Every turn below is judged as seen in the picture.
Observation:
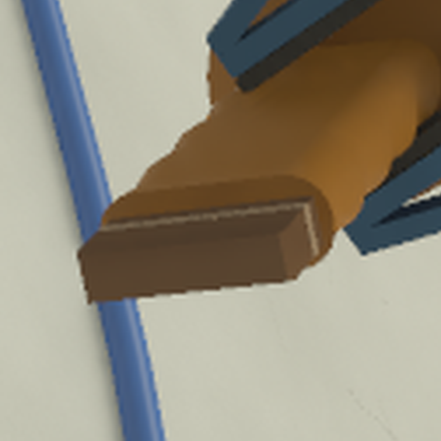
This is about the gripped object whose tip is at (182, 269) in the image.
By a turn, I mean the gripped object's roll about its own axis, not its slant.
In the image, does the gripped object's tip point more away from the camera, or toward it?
Toward
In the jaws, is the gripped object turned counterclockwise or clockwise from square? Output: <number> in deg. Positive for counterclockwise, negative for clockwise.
-25
